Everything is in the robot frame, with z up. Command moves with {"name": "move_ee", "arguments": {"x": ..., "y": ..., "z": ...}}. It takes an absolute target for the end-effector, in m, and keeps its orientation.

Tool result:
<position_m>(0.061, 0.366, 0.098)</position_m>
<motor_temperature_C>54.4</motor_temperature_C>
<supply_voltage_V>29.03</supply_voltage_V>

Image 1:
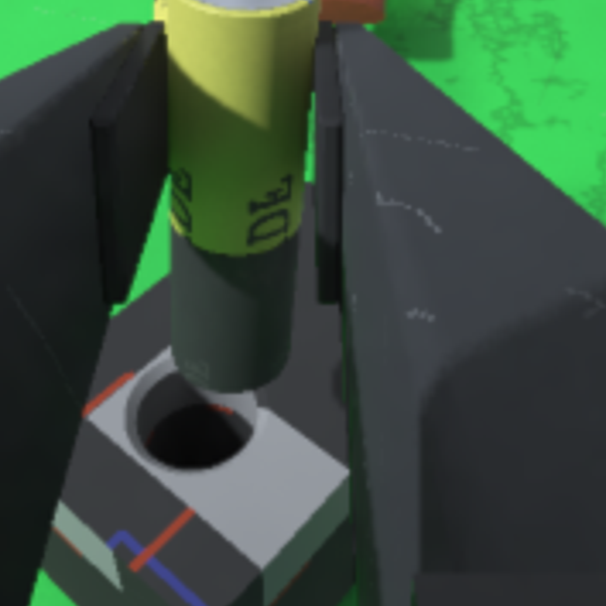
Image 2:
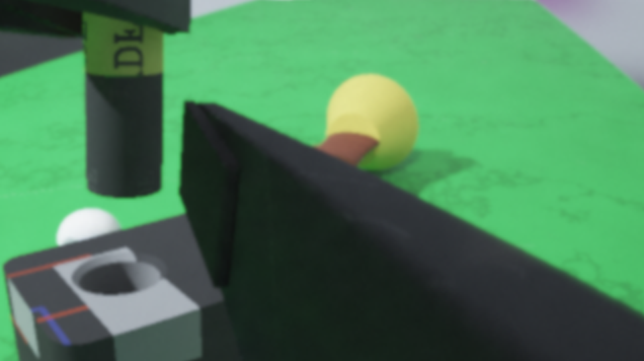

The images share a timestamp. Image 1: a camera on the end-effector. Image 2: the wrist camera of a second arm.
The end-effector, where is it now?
(0.061, 0.366, 0.098)
